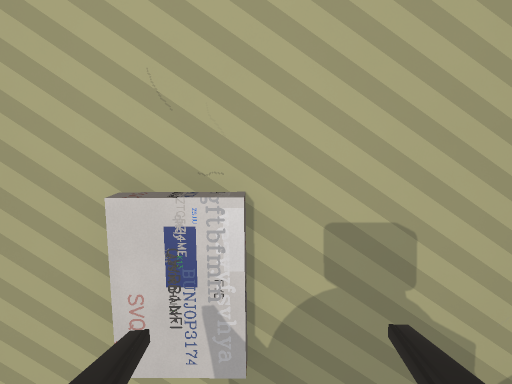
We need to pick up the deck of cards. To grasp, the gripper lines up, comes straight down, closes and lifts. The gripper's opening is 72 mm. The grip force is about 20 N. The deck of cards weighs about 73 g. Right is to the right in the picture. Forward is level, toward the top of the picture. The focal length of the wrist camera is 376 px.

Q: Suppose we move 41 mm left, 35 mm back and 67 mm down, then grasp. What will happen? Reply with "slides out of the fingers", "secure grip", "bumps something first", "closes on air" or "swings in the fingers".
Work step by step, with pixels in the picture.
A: Open fingertips: (111, 330) and (256, 326)
Their height above the table: 6 mm
Way in: clear.
The fingers overlap it by 11 mm from their tips.
Width at the pads: 60 mm
Once gripped, the pads press on it head-on.
Weight: about 73 g
Center of mass: (181, 283), 24 mm horizontally from the middle of where it's gripped
The pads can hold that.
Answer: secure grip
